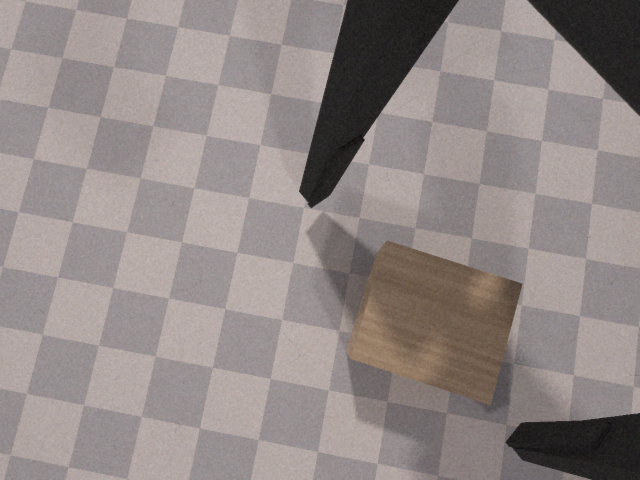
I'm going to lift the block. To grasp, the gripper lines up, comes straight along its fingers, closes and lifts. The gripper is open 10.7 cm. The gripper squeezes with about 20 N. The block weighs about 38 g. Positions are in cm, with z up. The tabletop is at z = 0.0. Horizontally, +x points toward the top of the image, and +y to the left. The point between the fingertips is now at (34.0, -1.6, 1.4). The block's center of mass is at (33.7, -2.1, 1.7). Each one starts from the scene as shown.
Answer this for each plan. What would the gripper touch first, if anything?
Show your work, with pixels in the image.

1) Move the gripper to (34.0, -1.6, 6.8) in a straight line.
Path of the gripper's tip: (413, 312) to (450, 312)
Height above the table: 1.4 cm to 6.8 cm
Nothing is in the way.
Answer: Nothing

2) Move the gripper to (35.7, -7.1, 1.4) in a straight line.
Path of the gripper's tip: (413, 312) to (559, 266)
Height above the table: 1.4 cm to 1.4 cm
Nothing is in the way.
Answer: Nothing
